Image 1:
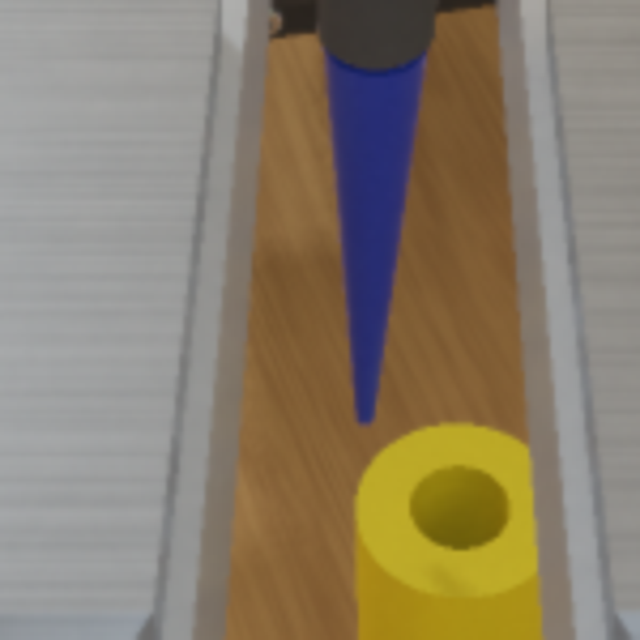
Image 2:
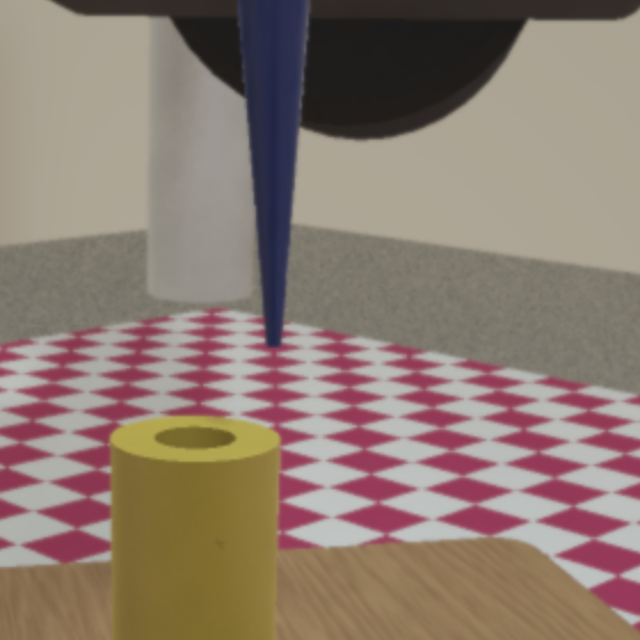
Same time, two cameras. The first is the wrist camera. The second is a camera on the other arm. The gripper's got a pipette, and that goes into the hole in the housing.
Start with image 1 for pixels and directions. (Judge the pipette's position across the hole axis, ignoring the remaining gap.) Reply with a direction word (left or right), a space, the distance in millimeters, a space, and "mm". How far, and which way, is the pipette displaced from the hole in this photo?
left 7.1 mm

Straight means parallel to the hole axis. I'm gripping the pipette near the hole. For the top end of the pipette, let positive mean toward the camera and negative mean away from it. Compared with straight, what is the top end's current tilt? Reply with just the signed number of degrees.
2

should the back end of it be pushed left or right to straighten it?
left

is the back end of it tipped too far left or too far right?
right
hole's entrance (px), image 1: (460, 506)
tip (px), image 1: (365, 417)
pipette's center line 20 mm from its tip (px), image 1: (370, 211)
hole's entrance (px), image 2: (195, 437)
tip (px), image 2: (273, 346)
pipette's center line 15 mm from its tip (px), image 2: (273, 176)
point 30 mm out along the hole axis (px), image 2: (197, 103)
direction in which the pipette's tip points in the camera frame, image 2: [0.01, 0.96, 0.28]
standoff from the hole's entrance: 0.0090 m
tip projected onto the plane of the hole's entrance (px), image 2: (271, 441)
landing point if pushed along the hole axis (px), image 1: (365, 504)
